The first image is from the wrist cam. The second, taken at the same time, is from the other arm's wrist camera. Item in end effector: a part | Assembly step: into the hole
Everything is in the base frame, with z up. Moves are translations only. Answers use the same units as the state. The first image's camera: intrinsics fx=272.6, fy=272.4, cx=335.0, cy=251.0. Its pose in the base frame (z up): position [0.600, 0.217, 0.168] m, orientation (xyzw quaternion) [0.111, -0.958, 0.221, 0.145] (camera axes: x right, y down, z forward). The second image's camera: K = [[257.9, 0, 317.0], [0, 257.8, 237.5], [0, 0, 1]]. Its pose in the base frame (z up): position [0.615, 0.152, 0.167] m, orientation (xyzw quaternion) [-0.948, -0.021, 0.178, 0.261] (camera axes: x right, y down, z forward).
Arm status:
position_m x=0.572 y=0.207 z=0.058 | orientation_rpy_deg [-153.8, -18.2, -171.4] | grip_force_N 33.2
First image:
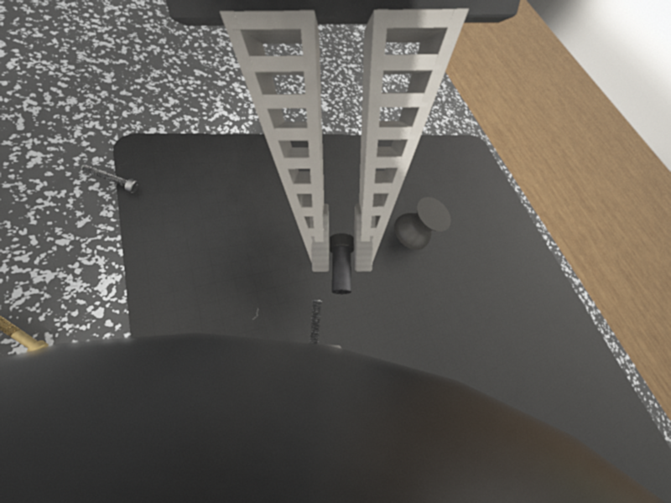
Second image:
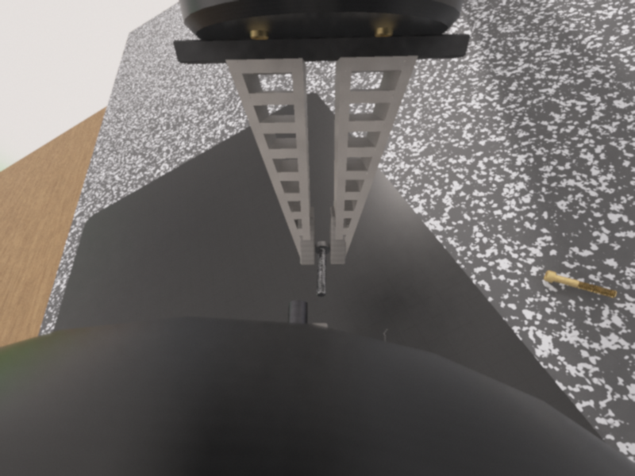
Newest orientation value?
[-153.8, -18.2, -171.4]
